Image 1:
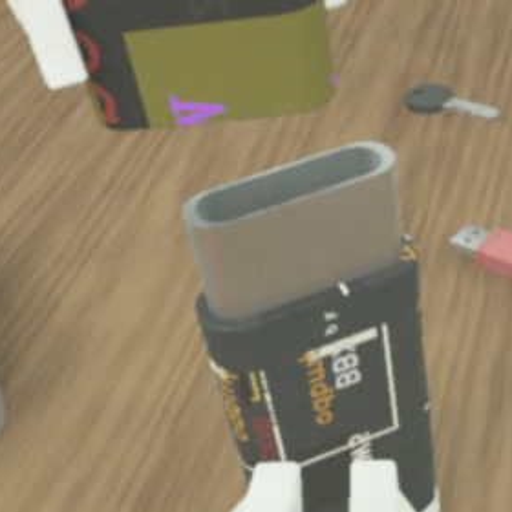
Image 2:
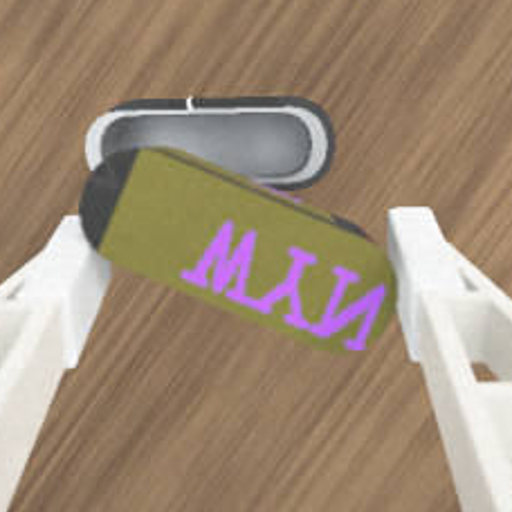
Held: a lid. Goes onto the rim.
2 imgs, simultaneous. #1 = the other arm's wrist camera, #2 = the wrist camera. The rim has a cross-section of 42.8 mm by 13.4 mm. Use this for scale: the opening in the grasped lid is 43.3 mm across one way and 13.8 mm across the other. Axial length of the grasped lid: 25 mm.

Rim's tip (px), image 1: (289, 183)
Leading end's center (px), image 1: (216, 102)
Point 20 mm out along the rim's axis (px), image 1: (271, 82)
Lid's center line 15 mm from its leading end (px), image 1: (198, 22)
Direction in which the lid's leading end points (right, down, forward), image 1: [0.11, 0.69, 0.72]
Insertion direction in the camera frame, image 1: [0.11, 0.69, 0.72]
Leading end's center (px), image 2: (246, 232)
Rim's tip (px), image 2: (205, 146)
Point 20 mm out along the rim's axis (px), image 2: (195, 148)
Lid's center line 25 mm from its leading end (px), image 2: (239, 251)
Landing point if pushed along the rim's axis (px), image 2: (249, 224)
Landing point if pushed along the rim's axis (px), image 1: (230, 163)
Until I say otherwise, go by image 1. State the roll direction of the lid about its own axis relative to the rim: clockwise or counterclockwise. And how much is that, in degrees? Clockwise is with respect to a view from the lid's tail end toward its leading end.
Clockwise, 24 degrees
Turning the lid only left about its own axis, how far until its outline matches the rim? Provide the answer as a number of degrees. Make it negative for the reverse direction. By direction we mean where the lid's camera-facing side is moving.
-24
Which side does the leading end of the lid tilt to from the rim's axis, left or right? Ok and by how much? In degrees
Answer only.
0 degrees
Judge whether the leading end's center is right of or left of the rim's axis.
Left
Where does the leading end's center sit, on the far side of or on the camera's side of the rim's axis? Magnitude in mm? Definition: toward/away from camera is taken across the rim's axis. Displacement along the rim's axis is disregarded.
Far side, 11.9 mm
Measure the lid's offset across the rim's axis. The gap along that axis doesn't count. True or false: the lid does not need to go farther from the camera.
True
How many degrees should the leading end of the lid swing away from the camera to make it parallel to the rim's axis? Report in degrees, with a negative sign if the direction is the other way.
0
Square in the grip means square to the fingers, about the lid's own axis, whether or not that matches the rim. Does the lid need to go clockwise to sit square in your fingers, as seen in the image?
No
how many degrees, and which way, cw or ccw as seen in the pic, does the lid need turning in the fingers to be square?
24° ccw
